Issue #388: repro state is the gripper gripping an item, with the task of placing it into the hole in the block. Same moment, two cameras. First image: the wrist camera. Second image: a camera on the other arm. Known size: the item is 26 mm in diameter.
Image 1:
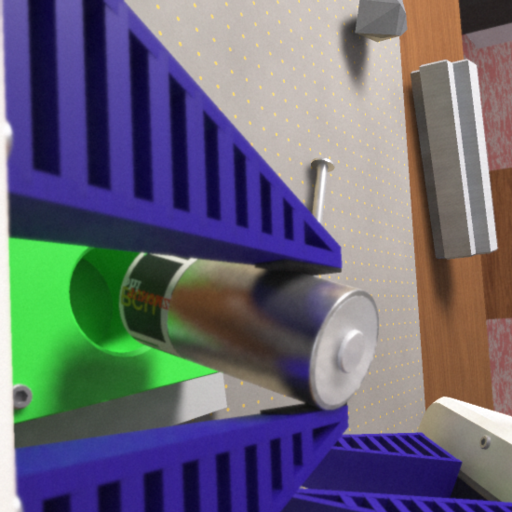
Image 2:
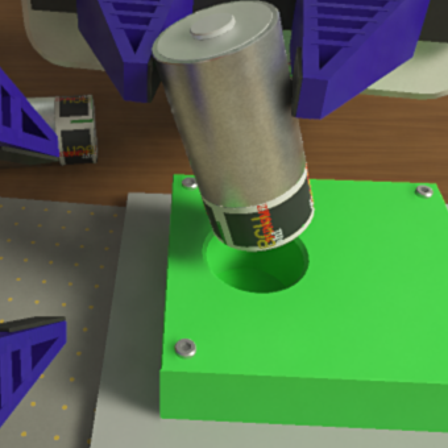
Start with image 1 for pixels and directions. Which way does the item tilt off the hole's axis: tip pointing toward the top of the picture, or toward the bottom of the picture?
up
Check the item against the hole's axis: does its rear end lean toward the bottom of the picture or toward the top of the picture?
down
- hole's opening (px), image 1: (124, 298)
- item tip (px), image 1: (167, 293)
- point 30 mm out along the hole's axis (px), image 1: (223, 288)
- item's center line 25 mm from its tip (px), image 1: (252, 320)
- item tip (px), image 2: (261, 215)
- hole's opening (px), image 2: (255, 253)
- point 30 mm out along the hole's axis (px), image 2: (270, 163)
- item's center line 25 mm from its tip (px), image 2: (240, 133)
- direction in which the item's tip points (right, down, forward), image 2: [0.30, 0.72, 0.63]
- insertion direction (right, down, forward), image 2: [0.00, 0.72, 0.69]
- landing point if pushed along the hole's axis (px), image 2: (255, 253)
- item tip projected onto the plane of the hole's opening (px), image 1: (124, 297)
